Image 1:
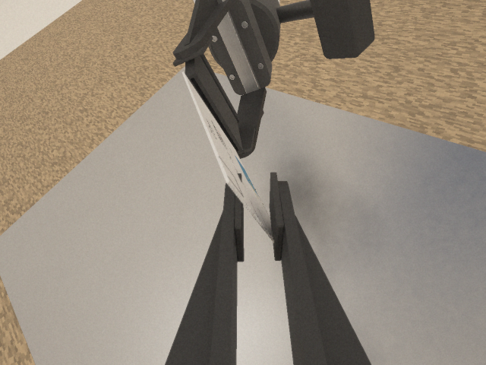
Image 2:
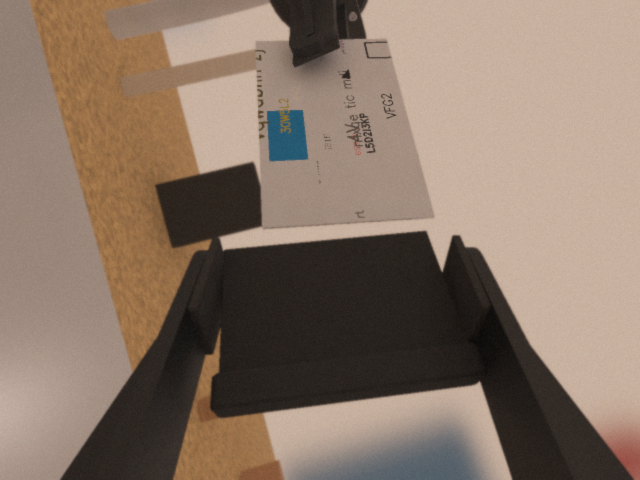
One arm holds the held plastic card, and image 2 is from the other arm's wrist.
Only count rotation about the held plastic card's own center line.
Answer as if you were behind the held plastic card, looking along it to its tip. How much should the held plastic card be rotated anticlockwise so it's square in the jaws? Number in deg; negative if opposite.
-24.5
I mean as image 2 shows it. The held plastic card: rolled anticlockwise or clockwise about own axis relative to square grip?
clockwise
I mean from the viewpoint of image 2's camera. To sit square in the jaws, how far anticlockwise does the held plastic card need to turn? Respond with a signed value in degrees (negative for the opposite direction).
24.5
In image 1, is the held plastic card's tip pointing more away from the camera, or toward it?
away
